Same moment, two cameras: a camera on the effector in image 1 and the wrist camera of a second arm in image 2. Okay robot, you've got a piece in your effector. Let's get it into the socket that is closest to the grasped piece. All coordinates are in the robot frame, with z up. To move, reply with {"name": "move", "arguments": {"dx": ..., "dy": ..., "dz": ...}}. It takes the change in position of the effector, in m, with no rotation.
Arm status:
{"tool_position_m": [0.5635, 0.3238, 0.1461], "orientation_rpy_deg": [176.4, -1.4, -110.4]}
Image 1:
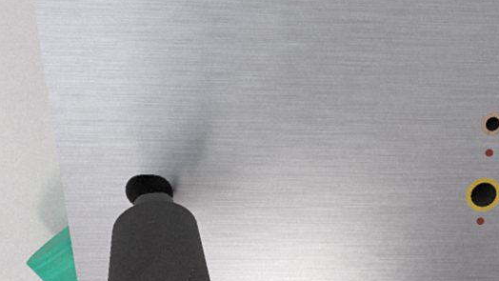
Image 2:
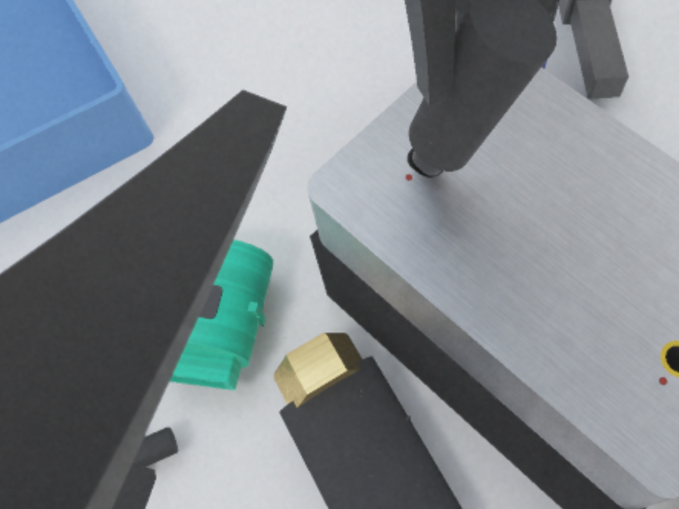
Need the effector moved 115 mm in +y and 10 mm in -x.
{"name": "move", "arguments": {"dx": -0.0100, "dy": 0.1150, "dz": 0.0000}}
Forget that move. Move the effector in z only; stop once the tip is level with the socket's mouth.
{"name": "move", "arguments": {"dx": 0.0000, "dy": 0.0000, "dz": -0.0047}}
